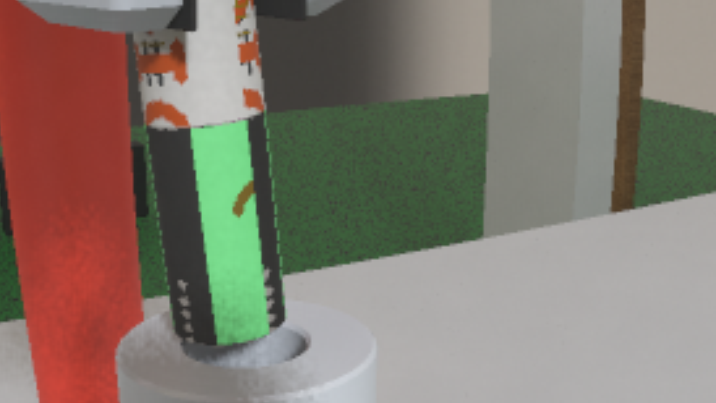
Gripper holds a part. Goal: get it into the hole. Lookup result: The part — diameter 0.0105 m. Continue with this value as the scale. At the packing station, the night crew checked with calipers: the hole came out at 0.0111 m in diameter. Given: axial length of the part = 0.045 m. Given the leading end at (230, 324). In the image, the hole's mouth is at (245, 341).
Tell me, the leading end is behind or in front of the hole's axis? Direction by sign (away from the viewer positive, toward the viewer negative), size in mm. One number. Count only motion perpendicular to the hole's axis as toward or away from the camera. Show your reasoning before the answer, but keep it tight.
Leading end at (230, 324), hole at (245, 341)
Gap along the axis ≈ 1.2 mm
Pushed straight in, it lands at (230, 336)
Its miss has a component of 5.2 px away from the viewer
Scale that way ≈ 4.13 px/mm
Offset = 5.2 / 4.13 = 1.3 mm
So: 1.3

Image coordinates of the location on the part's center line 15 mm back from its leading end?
(210, 166)

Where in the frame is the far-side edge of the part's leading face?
(229, 304)

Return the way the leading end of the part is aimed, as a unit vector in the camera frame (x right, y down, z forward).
[0.11, 0.96, 0.26]

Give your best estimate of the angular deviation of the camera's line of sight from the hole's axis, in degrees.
67

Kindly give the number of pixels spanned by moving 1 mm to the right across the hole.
10.9
